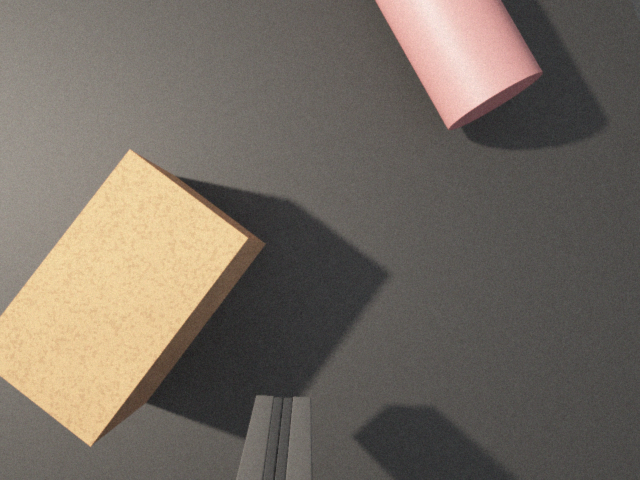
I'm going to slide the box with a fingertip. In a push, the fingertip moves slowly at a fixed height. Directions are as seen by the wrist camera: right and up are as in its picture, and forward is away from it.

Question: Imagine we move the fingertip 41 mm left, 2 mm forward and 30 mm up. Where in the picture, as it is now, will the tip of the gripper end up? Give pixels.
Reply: (143, 310)

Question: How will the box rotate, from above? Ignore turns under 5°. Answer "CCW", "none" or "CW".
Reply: none
